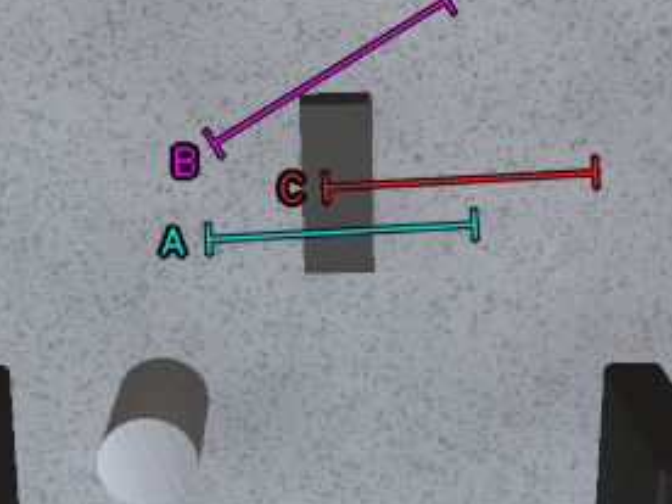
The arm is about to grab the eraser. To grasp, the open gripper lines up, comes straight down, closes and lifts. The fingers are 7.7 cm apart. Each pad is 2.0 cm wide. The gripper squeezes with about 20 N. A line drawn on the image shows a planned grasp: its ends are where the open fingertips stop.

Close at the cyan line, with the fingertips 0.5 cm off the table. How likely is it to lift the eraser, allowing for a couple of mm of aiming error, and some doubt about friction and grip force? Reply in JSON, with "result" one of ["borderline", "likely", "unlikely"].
{"result": "likely"}
